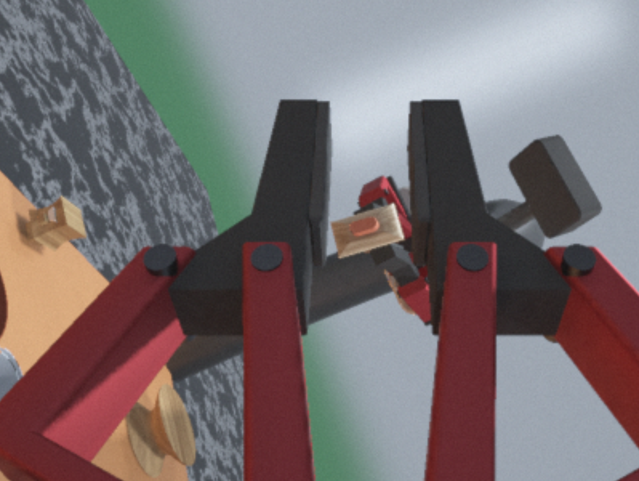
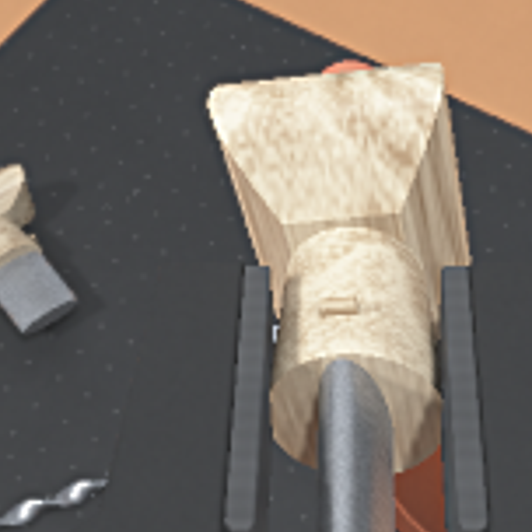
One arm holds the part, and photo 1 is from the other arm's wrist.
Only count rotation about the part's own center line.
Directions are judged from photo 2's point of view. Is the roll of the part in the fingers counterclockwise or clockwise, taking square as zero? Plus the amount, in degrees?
counterclockwise, 9°
